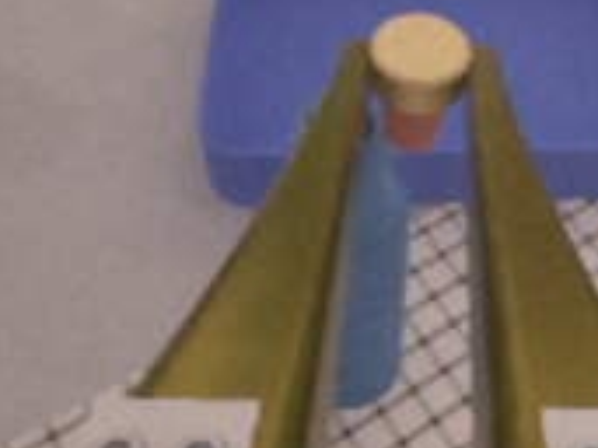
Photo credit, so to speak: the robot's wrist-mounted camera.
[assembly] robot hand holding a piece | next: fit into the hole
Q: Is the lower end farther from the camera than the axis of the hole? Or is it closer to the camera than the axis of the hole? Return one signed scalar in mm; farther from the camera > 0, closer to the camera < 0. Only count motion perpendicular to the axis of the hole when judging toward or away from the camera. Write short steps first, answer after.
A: Lower end at (411,131), hole at (340,126)
Gap along the axis ≈ 2.5 mm
Pushed straight in, it lands at (410,138)
Its miss has a component of 12.2 px closer to the camera
Scale that way ≈ 3.45 px/mm
Offset = 12.2 / 3.45 = 3.5 mm
Answer: -3.5
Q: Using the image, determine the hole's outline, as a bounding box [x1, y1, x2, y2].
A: [305, 101, 374, 153]
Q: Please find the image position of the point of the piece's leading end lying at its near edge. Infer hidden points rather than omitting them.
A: (411,152)
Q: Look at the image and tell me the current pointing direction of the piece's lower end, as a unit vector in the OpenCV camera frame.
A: [-0.14, 0.68, 0.72]
